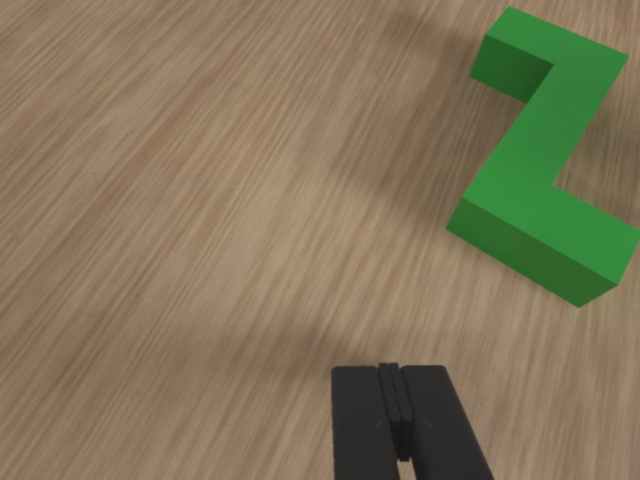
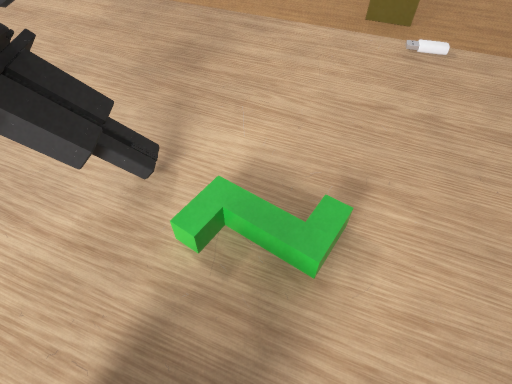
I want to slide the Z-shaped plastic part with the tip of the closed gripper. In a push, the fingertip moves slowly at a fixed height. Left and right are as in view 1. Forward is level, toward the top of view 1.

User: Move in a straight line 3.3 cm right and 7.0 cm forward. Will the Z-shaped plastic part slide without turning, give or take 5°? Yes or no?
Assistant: No

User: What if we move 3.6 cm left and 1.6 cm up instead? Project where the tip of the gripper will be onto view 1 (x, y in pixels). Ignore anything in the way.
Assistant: [214, 369]

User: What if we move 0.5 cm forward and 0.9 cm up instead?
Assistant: [390, 349]
